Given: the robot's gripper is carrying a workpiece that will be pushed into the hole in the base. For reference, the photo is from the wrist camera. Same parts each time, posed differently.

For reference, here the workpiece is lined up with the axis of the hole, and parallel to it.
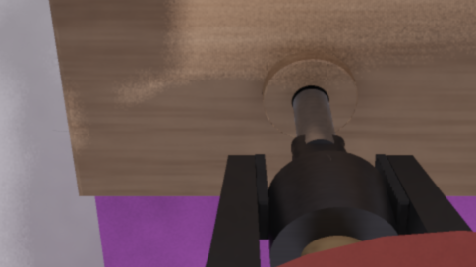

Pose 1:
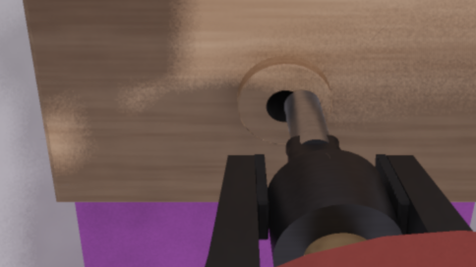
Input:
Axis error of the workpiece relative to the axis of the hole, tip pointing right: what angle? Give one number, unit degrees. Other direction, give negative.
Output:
-2.9
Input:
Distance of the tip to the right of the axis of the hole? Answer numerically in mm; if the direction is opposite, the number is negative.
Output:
+4.0
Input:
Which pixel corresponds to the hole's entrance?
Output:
[284, 106]
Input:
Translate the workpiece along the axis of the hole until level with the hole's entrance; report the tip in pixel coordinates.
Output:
[301, 103]
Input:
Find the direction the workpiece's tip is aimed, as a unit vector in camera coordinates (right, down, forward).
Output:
[-0.05, -0.50, 0.86]

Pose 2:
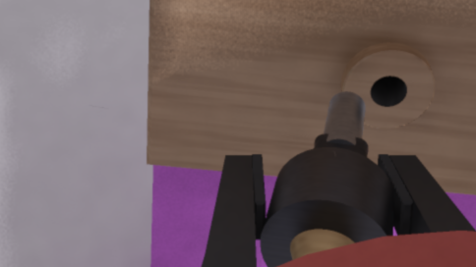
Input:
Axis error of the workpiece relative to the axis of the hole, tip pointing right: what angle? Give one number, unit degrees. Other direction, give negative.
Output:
+9.0
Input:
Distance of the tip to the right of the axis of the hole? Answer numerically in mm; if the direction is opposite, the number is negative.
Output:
-10.3
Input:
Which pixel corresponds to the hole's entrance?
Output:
[388, 91]
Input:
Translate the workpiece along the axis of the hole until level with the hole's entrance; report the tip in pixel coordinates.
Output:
[344, 89]
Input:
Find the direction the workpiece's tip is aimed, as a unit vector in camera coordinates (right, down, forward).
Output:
[0.21, -0.48, 0.85]

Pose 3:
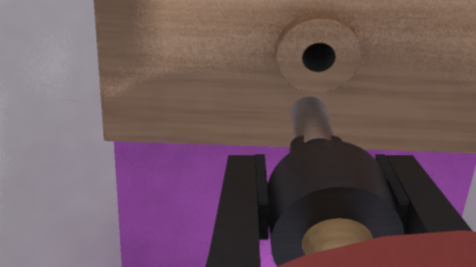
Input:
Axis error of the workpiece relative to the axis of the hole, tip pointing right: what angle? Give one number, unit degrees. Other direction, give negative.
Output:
-1.8
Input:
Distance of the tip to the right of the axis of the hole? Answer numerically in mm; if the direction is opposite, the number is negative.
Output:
-4.9
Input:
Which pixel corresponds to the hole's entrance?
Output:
[318, 57]
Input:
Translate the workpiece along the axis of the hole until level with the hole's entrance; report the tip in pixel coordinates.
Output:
[300, 62]
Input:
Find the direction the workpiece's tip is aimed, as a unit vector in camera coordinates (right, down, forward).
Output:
[-0.01, -0.42, 0.91]

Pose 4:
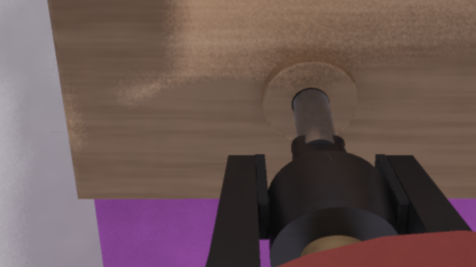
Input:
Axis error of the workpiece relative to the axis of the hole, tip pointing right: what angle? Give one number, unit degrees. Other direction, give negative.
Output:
+0.1
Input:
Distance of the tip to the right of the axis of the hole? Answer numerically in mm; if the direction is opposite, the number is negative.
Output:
+0.1
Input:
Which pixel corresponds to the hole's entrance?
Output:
[310, 104]
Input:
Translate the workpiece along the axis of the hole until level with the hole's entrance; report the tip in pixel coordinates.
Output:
[310, 103]
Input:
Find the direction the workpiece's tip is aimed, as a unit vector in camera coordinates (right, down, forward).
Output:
[0.00, -0.51, 0.86]
